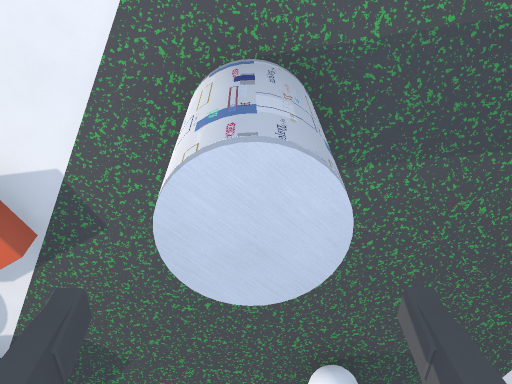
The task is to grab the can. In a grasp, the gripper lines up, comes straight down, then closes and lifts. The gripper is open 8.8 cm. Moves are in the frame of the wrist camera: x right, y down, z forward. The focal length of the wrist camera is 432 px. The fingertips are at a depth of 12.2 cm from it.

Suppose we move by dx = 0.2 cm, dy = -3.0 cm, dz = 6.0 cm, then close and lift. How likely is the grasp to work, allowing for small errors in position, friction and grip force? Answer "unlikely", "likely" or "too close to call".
likely

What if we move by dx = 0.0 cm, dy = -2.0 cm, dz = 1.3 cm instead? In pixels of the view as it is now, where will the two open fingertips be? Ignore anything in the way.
(105, 227) and (385, 227)

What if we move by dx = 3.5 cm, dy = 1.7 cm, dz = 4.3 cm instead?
(224, 318) and (452, 317)

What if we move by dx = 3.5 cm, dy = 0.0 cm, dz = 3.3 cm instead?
(223, 279) and (466, 278)
